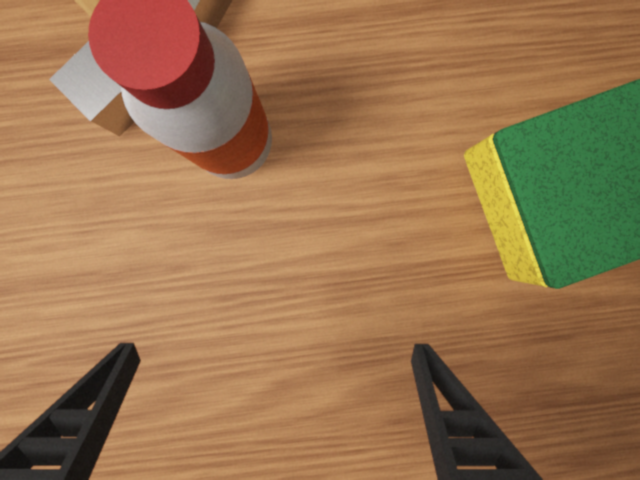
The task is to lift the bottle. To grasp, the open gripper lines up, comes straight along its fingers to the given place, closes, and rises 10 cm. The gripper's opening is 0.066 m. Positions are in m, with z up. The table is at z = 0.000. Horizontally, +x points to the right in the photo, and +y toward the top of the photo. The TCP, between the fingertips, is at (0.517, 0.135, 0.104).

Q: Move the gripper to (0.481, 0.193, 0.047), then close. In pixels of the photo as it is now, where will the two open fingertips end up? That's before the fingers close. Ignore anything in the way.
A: (114, 158) and (285, 159)

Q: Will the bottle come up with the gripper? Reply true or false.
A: false

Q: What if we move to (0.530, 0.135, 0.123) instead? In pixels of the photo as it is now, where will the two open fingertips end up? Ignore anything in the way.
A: (161, 378) and (502, 379)

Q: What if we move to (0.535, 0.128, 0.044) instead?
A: (254, 328) and (421, 328)
